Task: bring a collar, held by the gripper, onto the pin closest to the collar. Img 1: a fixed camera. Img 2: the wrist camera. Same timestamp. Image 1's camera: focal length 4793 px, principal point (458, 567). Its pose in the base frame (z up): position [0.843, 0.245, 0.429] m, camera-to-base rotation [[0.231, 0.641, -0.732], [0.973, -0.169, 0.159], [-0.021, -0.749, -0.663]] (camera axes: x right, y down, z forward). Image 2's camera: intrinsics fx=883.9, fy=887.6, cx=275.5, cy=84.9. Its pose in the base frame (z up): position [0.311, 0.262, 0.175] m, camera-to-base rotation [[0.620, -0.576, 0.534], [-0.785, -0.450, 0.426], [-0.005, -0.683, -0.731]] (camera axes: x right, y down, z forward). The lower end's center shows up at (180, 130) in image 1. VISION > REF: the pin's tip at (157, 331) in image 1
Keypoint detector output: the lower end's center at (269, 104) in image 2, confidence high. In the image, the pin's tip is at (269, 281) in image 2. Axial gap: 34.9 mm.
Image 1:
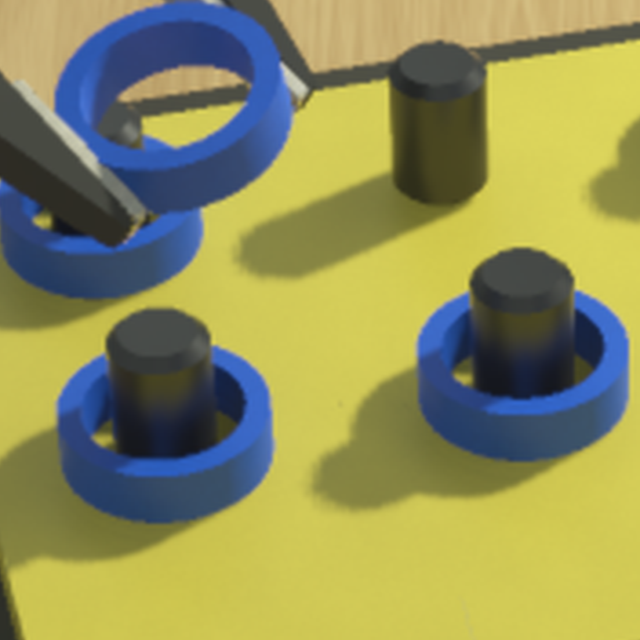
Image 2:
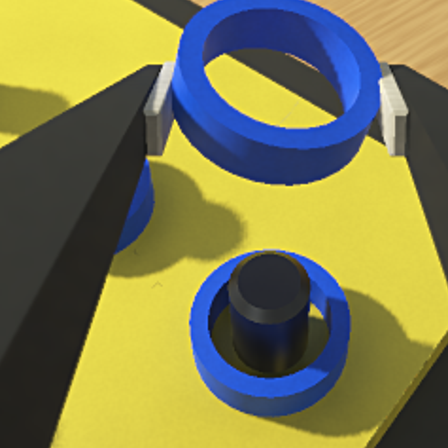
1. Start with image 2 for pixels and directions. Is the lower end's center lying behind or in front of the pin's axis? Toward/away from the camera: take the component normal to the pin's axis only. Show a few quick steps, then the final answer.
Image 2: lower end at (269, 104), pin at (269, 281)
Image 1: lower end at (180, 130), pin at (157, 331)
Let g be the gap along the axis, d the offset away from image 2's camera, and s the offset to the right in image 2
s ≈ 0.5 mm
In image 2 it looks 23.8 mm out along the axis: 0.51 g + 0.86 d = 23.8
In image 1 it looks 24.1 mm out along the axis: 0.78 g - 0.42 d - 0.46 s = 24.1
Solving: g = 34.9 mm, d = 7.0 mm
Answer: Behind

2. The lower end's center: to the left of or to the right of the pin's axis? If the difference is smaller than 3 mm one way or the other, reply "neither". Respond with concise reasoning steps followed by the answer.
Lower end at (269, 104), pin at (269, 281)
Gap along the axis ≈ 34.9 mm
Pushed straight on, it lands at (271, 243)
Its miss has a component of 3.3 px to the right
Scale that way ≈ 6.07 px/mm
Offset = 3.3 / 6.07 = 0.5 mm
Answer: neither
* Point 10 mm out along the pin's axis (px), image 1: (152, 269)
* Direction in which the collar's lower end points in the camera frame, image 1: [0.16, 0.62, 0.77]
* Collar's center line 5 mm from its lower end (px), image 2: (277, 80)
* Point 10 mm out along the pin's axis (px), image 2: (268, 247)
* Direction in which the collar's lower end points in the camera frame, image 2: [-0.22, 0.66, 0.72]
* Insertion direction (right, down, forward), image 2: [0.01, 0.68, 0.73]
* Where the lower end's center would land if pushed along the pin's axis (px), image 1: (197, 354)

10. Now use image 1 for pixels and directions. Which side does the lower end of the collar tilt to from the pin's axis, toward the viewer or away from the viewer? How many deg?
Away, 9°

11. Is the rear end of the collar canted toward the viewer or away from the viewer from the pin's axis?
Toward

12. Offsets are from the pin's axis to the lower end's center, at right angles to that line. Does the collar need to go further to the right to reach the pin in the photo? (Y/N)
N

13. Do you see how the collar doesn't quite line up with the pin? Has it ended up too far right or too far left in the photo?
It's ended up too far right.
